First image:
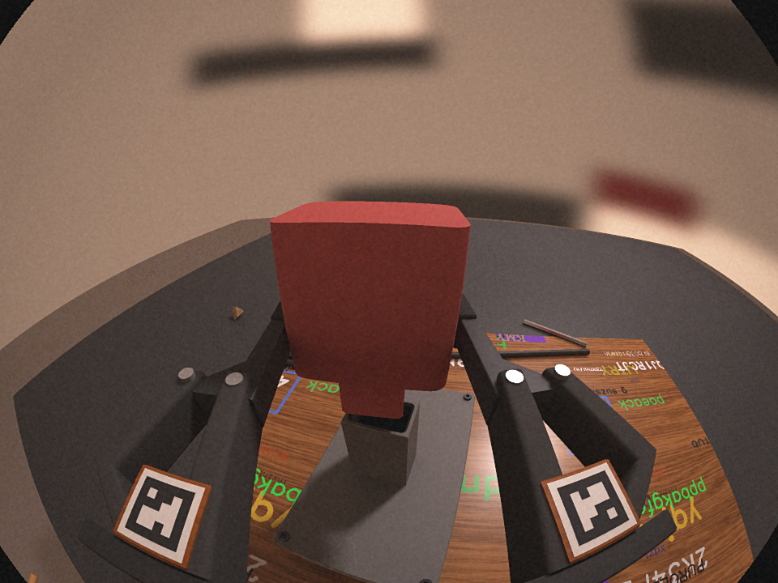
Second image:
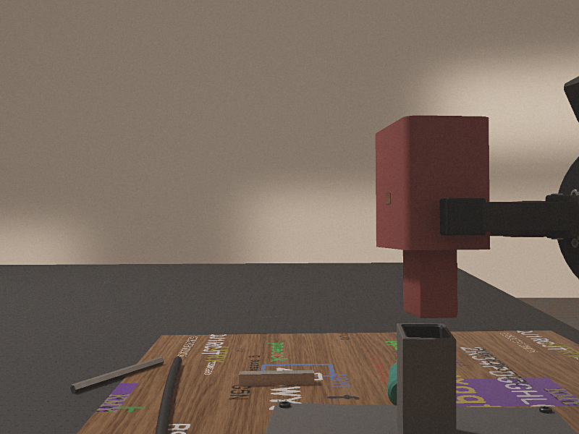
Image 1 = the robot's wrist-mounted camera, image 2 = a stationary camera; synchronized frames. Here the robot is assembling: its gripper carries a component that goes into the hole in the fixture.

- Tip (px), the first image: (374, 403)
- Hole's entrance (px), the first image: (381, 412)
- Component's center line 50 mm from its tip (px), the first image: (373, 301)
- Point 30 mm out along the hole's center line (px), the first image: (377, 362)
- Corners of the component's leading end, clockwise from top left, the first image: (350, 387), (403, 393), (400, 419), (343, 412)
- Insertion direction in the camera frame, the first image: [0.04, 0.90, 0.44]
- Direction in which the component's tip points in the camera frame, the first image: [-0.01, 0.89, 0.46]
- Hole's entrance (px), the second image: (424, 330)
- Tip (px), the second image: (429, 314)
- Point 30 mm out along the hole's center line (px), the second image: (424, 261)
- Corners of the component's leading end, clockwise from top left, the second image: (403, 310), (437, 310), (457, 317), (421, 318)
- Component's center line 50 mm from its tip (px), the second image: (428, 197)
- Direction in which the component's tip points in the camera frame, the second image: [0.01, 1.00, -0.02]
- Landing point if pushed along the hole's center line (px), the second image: (429, 331)
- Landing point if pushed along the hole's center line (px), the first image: (375, 413)
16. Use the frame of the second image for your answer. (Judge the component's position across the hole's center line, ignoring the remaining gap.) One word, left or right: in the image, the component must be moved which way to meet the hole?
left
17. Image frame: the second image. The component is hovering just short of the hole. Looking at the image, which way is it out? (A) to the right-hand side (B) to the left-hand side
A
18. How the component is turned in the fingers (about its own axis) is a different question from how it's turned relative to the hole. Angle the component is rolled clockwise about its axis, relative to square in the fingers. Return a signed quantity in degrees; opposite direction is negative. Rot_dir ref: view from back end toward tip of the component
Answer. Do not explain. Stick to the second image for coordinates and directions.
9
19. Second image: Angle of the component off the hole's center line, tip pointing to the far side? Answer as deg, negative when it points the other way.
-3
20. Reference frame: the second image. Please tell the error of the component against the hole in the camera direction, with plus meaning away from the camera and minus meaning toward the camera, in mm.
-2 mm
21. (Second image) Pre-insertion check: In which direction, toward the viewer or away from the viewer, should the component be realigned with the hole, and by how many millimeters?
Away from the viewer, 2 mm
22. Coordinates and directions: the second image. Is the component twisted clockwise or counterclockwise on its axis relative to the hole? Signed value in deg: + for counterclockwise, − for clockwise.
12
